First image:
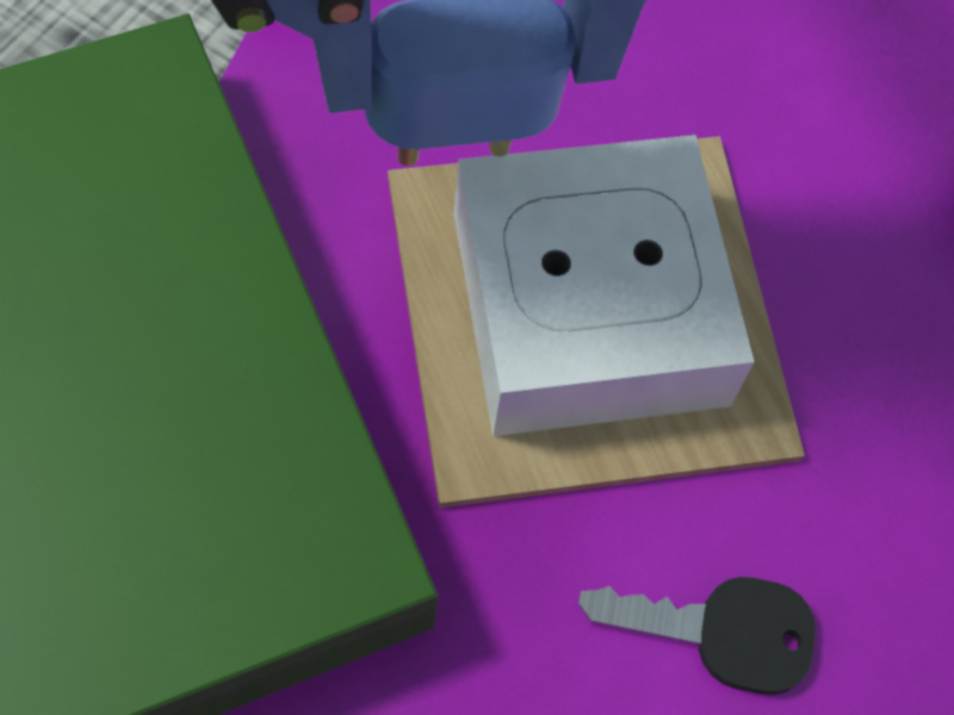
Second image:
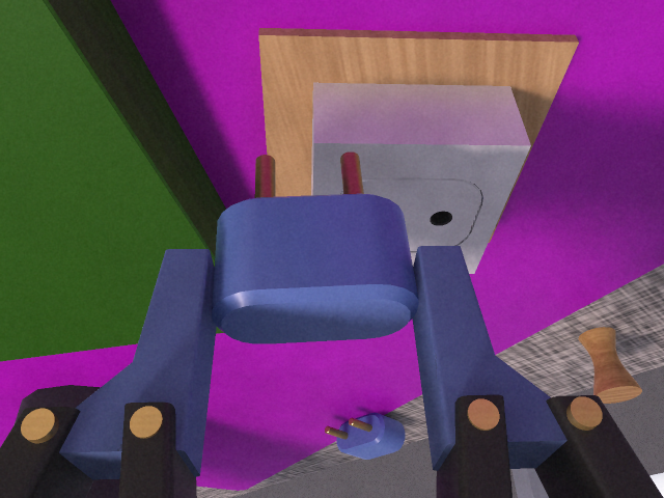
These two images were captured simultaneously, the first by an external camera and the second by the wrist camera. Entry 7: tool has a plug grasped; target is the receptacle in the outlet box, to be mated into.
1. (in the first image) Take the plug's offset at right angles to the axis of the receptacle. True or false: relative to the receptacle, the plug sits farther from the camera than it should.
True
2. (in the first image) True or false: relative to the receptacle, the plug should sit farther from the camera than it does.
False
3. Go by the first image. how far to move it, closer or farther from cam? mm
closer, 16 mm
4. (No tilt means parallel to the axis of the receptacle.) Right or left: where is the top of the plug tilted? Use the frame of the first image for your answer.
right
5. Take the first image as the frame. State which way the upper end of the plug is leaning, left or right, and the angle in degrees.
Right, 3 degrees
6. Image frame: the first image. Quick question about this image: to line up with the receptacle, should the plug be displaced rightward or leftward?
It should be displaced rightward.
